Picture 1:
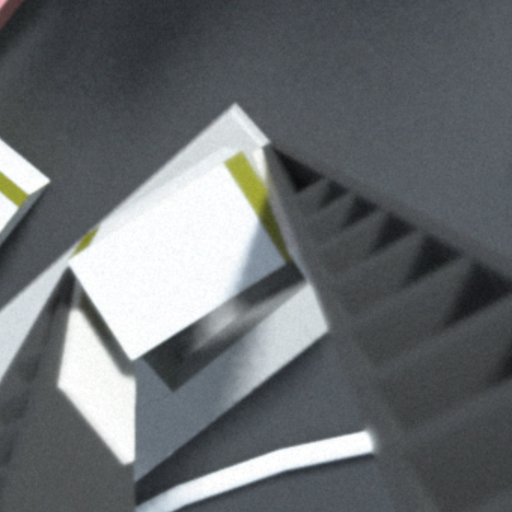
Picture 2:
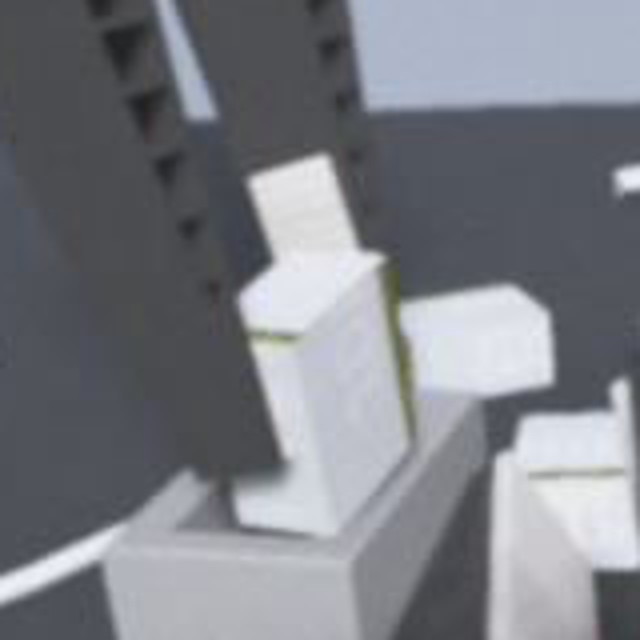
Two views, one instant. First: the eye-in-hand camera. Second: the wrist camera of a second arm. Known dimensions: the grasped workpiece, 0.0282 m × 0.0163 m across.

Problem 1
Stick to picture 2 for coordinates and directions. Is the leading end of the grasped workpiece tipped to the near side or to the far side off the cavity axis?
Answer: Far side
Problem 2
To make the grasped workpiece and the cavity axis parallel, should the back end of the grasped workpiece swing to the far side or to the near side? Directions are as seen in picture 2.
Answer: Far side
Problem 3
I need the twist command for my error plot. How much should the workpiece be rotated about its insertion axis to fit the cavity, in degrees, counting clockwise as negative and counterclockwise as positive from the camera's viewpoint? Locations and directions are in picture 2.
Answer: 9.1°
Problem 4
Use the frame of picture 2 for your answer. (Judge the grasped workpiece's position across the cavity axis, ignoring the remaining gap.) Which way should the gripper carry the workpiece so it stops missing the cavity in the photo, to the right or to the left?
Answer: It should carry it to the left.
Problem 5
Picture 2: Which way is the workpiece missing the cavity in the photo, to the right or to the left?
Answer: It's missing it to the right.
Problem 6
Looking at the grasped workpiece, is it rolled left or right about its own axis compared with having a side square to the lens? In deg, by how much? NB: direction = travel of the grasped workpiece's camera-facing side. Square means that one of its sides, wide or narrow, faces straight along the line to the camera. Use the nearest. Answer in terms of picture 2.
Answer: Left, 35.0 degrees
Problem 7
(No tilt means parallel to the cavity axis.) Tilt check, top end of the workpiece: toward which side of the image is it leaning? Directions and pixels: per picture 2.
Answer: Left
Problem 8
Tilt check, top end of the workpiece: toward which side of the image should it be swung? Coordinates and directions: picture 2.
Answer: Right
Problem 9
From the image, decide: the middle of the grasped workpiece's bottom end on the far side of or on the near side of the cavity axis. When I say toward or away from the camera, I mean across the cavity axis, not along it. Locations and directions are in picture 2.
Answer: Near side
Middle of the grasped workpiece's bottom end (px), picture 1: (178, 231)
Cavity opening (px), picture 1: (203, 285)
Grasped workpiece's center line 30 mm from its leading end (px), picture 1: (185, 254)
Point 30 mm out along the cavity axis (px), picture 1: (190, 339)
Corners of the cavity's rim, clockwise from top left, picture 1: (87, 297), (234, 170), (324, 271), (173, 393)
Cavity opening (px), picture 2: (283, 486)
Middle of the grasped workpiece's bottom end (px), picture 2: (332, 478)
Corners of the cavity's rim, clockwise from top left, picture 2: (168, 530), (260, 442), (387, 445), (310, 538)
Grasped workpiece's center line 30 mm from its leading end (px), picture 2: (294, 303)
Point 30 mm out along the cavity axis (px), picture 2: (257, 306)
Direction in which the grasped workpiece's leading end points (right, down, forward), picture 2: [0.13, 0.87, 0.48]
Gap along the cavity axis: 3 mm
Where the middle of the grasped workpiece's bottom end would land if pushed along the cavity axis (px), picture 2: (335, 498)
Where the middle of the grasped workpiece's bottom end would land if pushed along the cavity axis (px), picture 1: (180, 228)
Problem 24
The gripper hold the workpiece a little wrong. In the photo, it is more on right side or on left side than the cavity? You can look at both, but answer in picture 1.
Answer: Left side
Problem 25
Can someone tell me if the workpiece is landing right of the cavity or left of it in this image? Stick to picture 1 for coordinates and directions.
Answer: It's landing left of it.
